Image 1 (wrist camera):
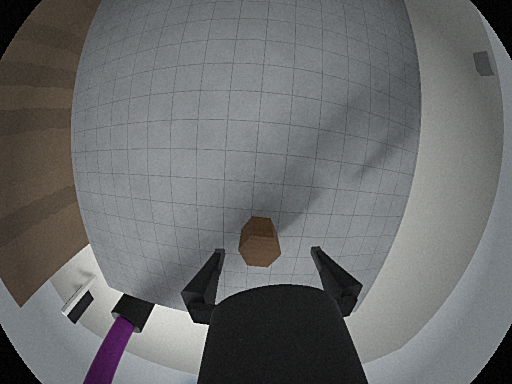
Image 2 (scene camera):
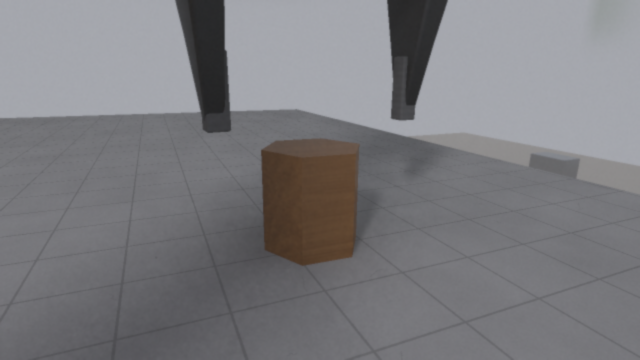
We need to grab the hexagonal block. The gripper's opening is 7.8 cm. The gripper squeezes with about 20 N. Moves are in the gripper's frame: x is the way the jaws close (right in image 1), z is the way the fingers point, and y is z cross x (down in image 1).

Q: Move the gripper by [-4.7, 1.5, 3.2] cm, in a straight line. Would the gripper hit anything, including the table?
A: Yes

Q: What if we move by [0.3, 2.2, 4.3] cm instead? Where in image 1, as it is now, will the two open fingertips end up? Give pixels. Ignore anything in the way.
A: [235, 245] and [301, 243]

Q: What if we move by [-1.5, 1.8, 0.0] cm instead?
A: [212, 266] and [293, 265]
